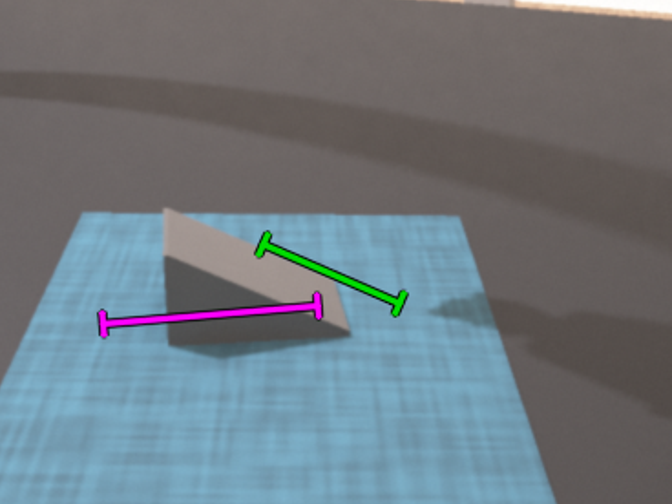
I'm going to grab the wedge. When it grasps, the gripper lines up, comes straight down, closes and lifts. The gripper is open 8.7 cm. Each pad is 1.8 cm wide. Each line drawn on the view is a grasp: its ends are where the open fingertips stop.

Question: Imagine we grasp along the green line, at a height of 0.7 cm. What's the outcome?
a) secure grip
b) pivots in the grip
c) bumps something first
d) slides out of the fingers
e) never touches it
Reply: d
